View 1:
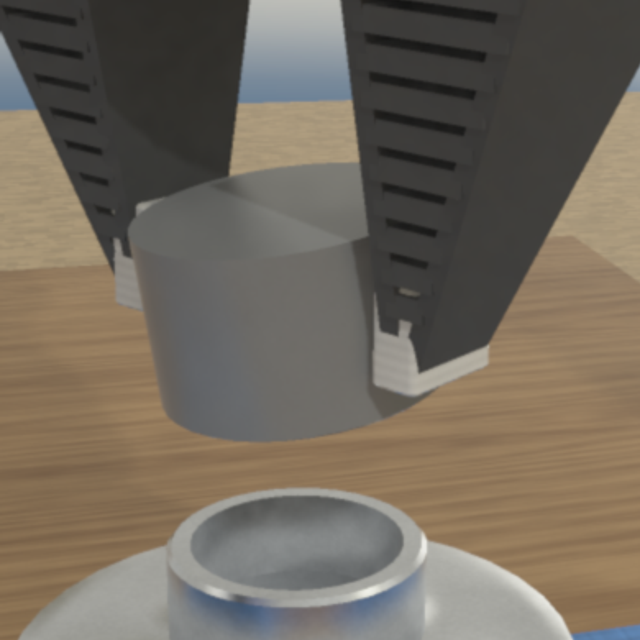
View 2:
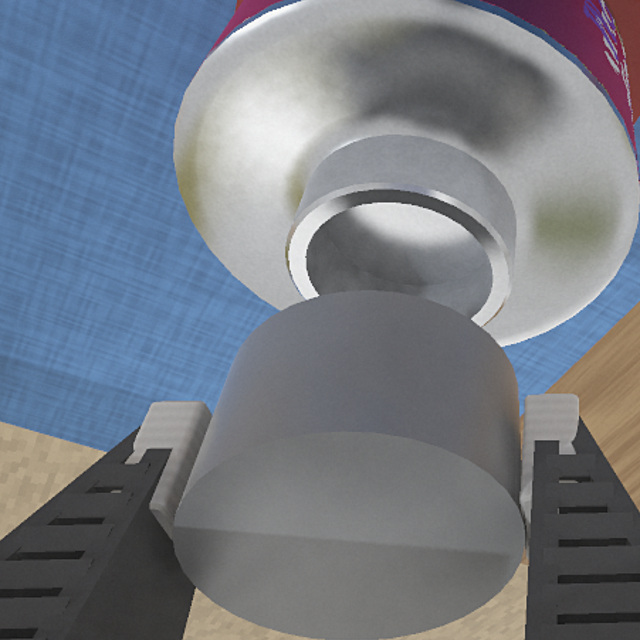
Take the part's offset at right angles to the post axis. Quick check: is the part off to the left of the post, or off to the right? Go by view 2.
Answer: It's off to the right.

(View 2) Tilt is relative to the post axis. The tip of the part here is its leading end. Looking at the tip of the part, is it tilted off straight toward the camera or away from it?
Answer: Away

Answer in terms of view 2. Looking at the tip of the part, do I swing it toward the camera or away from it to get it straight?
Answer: Toward

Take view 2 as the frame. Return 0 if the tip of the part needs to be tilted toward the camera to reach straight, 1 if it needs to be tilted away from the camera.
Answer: 0

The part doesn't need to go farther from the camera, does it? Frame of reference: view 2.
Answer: No, it doesn't.

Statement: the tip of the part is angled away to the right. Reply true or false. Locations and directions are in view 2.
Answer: false

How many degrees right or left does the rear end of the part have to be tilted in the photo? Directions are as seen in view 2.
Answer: 2° left.
